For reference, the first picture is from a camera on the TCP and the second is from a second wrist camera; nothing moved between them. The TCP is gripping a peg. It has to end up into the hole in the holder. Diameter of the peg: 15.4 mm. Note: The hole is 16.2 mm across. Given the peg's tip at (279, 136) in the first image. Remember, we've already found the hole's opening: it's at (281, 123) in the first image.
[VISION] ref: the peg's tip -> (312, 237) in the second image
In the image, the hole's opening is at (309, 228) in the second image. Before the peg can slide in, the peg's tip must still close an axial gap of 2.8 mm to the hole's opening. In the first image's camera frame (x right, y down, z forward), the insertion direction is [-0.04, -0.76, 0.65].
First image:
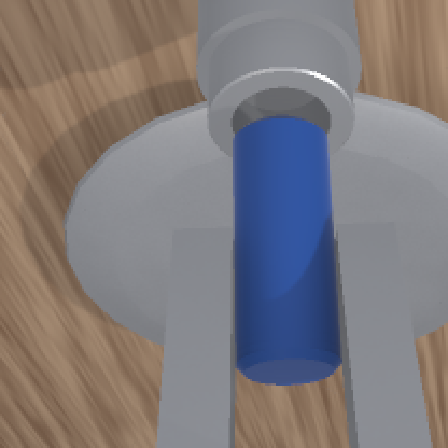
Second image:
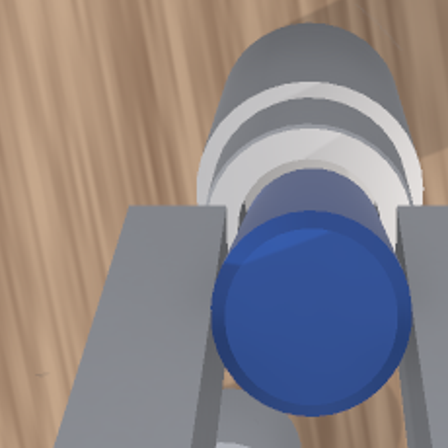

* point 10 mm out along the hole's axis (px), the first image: (283, 169)
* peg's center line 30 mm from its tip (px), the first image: (286, 312)
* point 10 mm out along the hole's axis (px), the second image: (309, 264)
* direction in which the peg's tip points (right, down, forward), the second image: [0.00, 0.08, 1.00]
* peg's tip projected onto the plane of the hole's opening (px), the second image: (312, 227)
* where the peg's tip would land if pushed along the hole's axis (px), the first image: (279, 123)
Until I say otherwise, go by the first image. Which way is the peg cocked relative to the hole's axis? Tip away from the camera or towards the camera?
towards
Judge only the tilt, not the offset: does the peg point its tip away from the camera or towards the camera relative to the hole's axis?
towards
